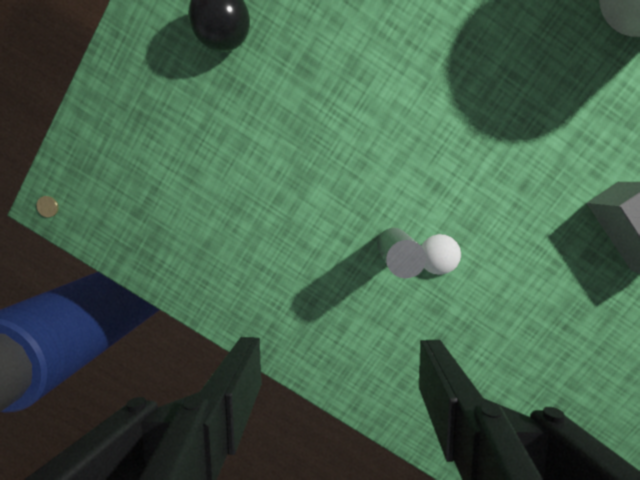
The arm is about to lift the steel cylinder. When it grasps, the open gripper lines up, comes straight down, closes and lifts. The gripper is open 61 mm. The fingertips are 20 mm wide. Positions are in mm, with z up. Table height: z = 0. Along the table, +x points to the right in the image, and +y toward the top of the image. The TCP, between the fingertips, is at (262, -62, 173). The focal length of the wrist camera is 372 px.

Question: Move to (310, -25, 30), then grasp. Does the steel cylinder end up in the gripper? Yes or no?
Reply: No

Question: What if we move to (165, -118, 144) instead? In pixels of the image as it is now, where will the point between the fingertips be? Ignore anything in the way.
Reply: (145, 433)

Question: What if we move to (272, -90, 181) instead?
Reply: (365, 444)

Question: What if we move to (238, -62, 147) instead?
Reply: (287, 332)

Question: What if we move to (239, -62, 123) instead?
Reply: (295, 314)
